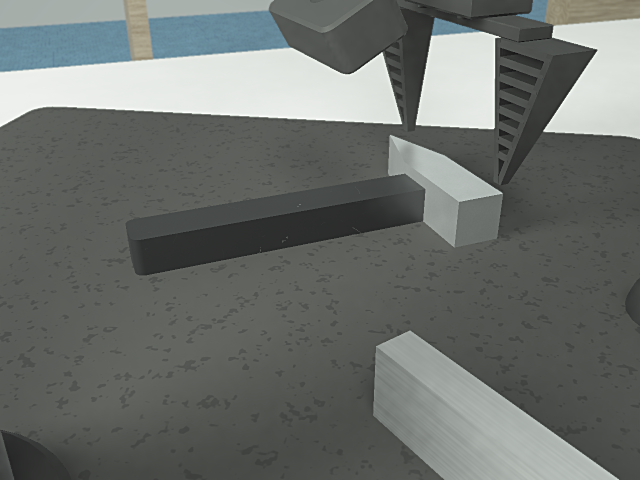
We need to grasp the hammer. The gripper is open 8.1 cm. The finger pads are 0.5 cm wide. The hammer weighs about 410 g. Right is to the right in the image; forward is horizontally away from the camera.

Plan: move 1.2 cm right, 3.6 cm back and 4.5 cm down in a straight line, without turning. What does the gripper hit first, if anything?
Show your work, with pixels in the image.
Path of the gripper's tip: (450, 153) to (478, 259)
Height above the table: 3.0 cm to -1.5 cm
After 0.7 cm, a finger hits the hammer at (502, 194).
Answer: The hammer
